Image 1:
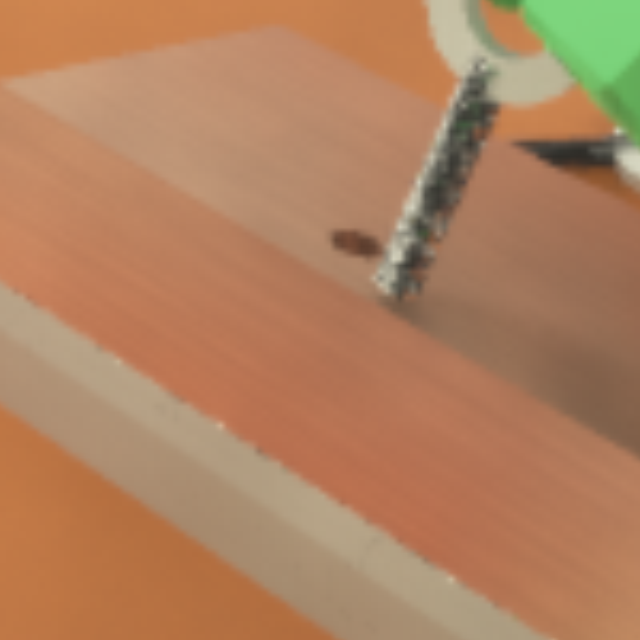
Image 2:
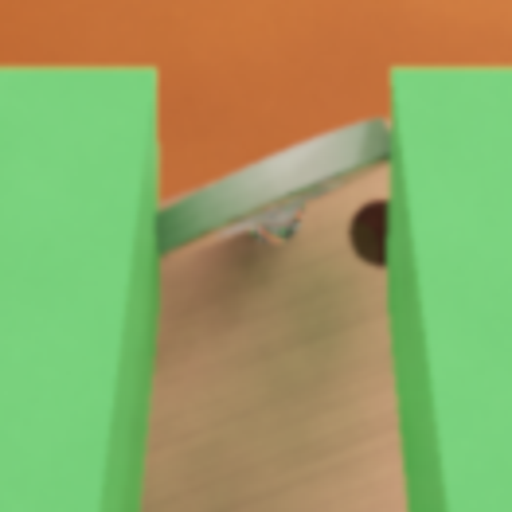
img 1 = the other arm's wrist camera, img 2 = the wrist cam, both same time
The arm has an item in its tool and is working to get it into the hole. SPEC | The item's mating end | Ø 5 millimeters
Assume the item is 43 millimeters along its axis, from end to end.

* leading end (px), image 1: [395, 286]
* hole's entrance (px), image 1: [357, 244]
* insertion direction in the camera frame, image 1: [-0.24, 0.84, 0.49]
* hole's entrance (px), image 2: [382, 233]
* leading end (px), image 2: [274, 215]
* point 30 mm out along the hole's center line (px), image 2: [450, 196]
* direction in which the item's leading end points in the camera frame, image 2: [0.00, 0.20, 0.98]
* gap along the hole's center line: 0.4 mm
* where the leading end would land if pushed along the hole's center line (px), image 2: [273, 215]
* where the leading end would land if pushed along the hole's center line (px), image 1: [394, 290]

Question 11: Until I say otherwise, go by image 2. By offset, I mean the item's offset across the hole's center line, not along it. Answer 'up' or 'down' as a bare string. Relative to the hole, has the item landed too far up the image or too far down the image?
up

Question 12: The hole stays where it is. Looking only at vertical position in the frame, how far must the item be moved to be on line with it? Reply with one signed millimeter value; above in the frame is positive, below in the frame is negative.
-1.4 mm

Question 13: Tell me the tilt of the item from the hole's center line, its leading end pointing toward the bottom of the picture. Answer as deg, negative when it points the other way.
-2

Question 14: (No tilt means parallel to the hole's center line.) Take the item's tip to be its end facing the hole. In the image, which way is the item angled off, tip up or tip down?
Tip up

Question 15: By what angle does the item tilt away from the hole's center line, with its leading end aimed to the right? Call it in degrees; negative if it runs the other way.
7
